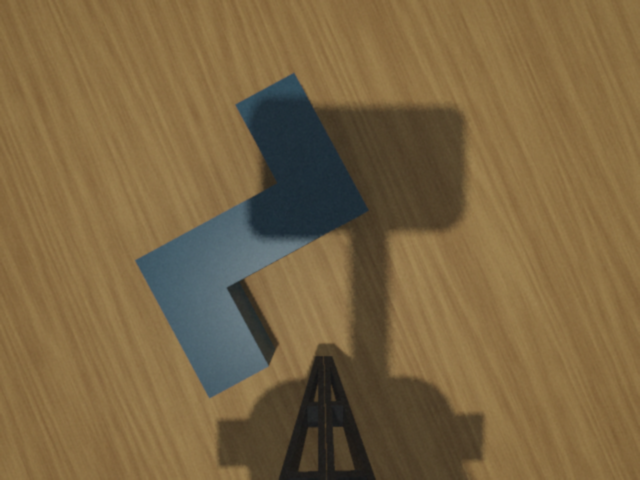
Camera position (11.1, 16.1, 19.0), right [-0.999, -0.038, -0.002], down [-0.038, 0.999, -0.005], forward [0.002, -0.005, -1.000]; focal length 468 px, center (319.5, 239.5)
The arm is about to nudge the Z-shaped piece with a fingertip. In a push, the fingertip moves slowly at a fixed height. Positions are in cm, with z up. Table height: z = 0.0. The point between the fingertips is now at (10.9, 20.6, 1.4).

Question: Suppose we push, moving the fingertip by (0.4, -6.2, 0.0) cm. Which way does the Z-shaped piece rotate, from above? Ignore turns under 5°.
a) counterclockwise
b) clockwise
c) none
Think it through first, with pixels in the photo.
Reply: The push goes from (323, 362) to (319, 197).
In the photo, it goes mostly up.
The center of mass is at (256, 235).
The push's line passes right of the center of mass.
Pushing up, right of the center of mass, turns it counterclockwise.
Answer: a
